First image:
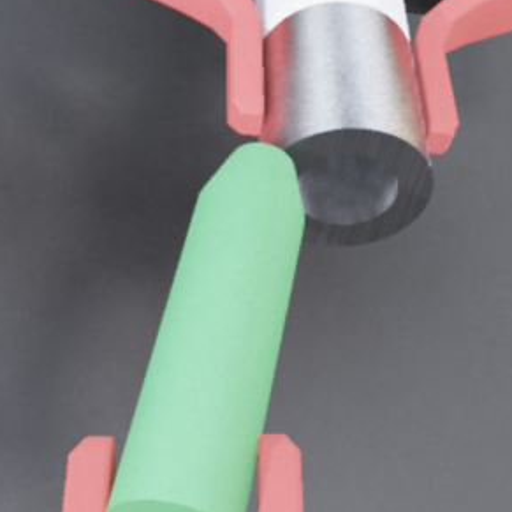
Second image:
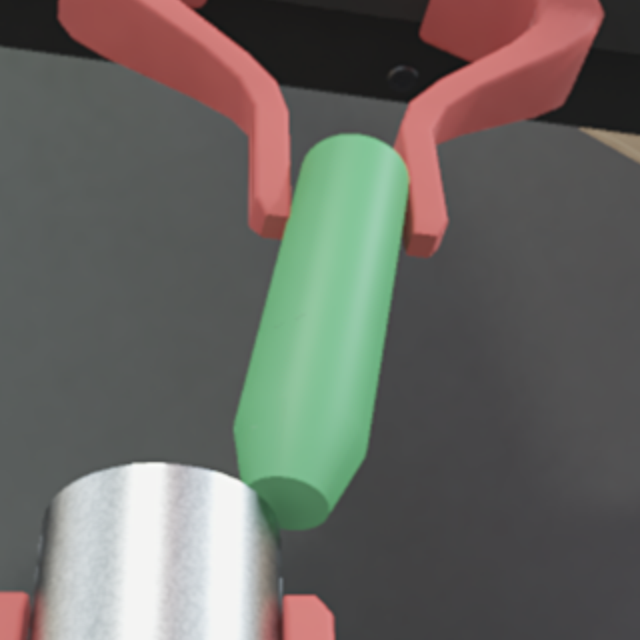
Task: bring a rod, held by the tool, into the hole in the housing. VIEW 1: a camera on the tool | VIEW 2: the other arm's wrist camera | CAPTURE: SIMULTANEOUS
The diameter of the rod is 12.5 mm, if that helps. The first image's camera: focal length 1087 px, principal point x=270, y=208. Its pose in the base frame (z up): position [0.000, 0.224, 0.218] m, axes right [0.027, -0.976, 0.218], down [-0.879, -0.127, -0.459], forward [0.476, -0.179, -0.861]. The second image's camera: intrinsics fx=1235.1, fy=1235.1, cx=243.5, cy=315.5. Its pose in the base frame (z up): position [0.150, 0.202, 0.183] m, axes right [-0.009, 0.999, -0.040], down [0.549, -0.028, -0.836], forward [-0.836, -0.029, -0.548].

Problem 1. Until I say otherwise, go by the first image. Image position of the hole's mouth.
x=346, y=190
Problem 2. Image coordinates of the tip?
x=262, y=166
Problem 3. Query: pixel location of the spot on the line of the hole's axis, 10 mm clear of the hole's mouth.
x=352, y=253
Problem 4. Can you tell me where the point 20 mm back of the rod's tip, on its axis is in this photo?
x=229, y=298
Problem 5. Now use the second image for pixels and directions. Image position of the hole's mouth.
x=161, y=534
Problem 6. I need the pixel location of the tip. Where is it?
x=286, y=503
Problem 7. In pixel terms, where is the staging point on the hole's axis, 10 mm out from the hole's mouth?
x=166, y=446
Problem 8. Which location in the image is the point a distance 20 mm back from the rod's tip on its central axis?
x=319, y=344
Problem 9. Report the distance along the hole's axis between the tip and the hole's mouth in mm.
1 mm
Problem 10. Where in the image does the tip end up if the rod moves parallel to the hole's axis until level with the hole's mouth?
x=286, y=512
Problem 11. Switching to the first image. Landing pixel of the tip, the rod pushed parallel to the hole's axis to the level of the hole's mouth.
x=262, y=161
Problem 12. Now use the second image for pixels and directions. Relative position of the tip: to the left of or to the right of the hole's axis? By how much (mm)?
11 mm right
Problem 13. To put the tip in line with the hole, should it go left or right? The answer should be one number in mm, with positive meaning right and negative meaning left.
-11
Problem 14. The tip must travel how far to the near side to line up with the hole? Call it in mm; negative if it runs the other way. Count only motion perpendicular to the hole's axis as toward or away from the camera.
-4
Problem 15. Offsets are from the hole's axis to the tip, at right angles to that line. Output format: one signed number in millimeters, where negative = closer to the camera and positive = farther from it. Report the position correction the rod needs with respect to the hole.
4
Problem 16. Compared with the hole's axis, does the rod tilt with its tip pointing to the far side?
no
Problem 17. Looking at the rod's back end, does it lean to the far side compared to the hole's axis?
yes
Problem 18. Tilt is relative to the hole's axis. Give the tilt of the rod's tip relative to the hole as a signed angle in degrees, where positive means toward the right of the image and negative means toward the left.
-11°
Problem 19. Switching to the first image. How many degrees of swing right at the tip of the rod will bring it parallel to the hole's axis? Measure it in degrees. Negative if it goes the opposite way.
-11
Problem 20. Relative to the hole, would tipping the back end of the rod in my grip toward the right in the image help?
Yes
